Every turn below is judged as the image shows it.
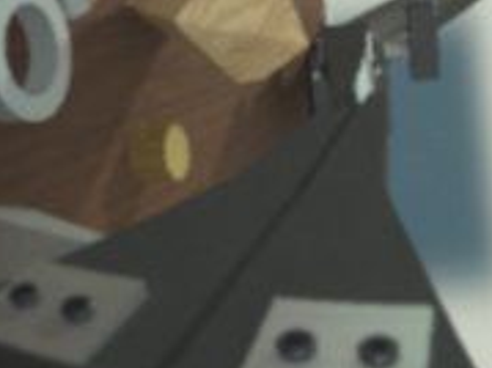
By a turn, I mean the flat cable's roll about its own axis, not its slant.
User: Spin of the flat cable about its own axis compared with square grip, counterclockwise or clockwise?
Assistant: counterclockwise
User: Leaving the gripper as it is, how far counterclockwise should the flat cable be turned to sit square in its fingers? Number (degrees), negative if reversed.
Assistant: -4.2
